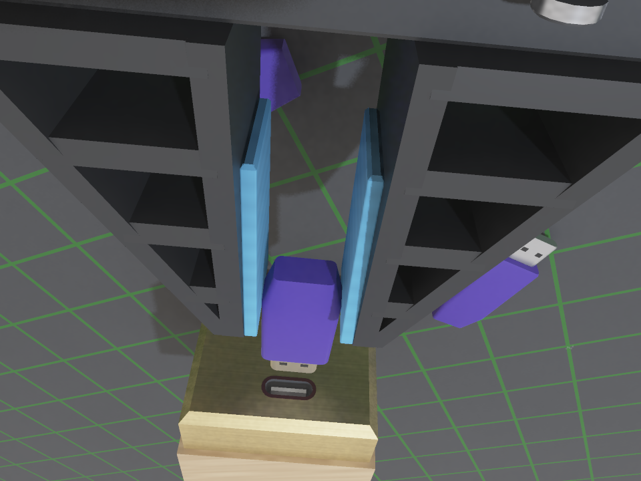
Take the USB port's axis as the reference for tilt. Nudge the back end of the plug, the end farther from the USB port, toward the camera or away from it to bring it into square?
Away from it
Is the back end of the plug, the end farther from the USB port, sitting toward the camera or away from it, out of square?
Toward the camera
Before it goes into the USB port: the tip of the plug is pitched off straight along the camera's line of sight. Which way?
Away from the lens
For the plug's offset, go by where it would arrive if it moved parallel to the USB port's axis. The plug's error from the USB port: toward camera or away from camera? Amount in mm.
Away from camera, 0.7 mm.
